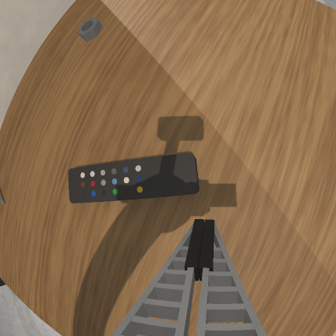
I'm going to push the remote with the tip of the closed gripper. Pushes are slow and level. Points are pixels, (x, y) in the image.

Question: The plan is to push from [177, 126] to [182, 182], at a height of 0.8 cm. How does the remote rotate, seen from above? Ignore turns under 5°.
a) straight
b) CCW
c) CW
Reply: c
